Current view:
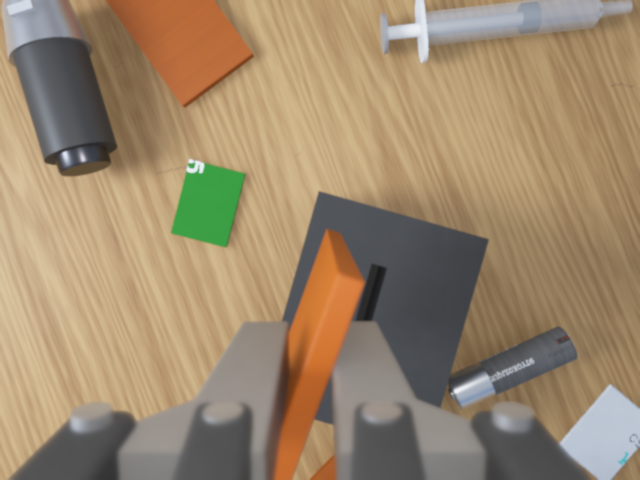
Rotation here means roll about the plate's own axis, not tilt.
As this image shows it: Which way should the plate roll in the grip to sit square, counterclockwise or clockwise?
counterclockwise

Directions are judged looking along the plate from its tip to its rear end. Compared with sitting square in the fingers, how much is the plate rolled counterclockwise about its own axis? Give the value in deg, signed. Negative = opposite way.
20
